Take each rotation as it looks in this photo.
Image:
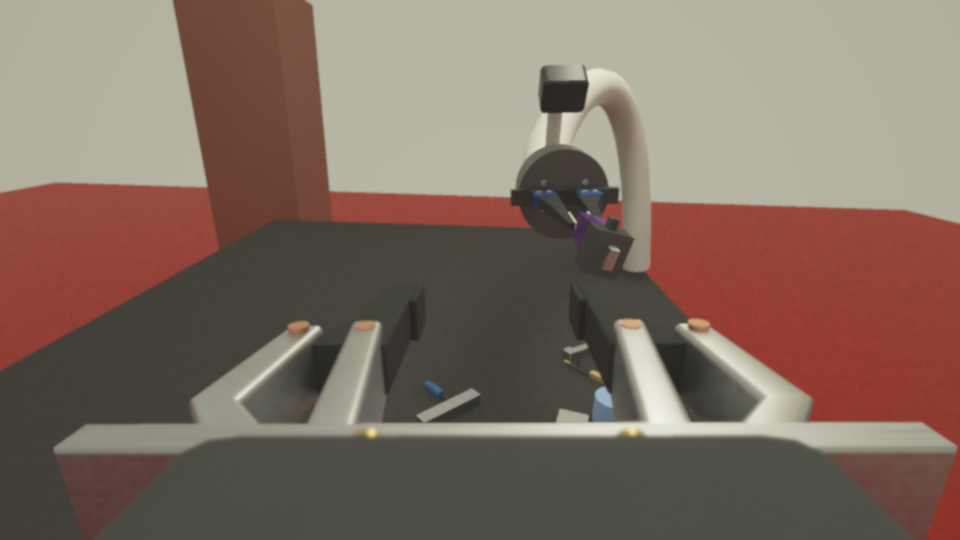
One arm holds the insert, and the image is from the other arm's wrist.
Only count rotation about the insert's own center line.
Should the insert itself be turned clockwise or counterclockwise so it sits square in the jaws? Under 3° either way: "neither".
counterclockwise
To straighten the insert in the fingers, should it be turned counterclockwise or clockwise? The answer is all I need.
counterclockwise
